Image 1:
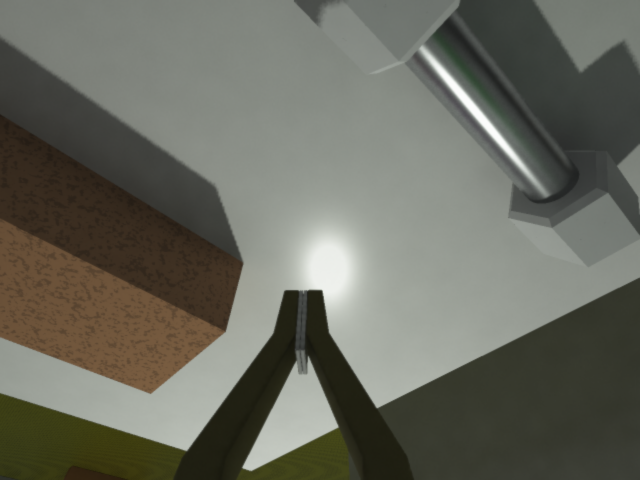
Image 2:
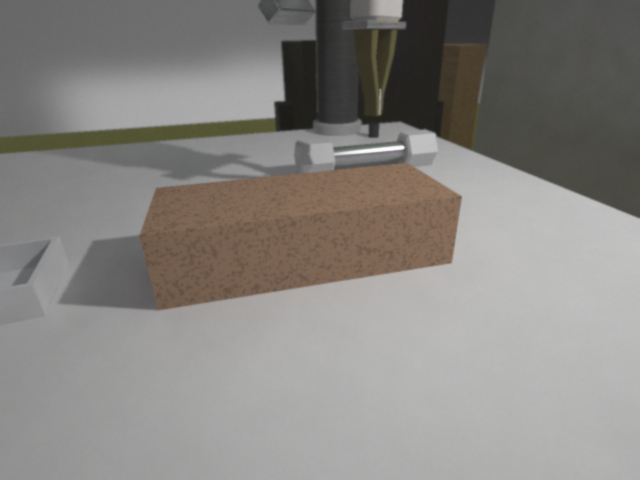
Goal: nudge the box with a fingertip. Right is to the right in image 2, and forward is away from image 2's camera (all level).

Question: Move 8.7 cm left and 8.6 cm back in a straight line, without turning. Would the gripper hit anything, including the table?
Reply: No.
